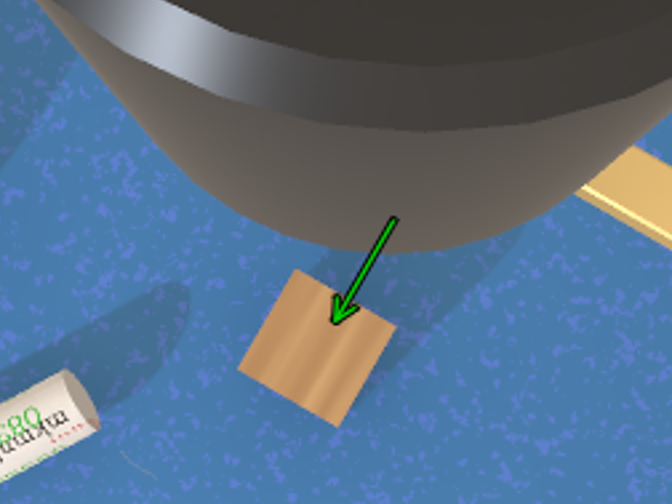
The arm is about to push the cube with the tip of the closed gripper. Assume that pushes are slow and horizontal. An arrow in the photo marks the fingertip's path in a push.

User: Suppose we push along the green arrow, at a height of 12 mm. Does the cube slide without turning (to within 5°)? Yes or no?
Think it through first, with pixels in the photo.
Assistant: The push goes from (393, 219) to (335, 320).
In the photo, it goes mostly down.
The center of mass is at (318, 349).
The push's line passes through the center of mass.
Pushing down, through the center of mass, slides it with almost no turn.
Answer: Yes
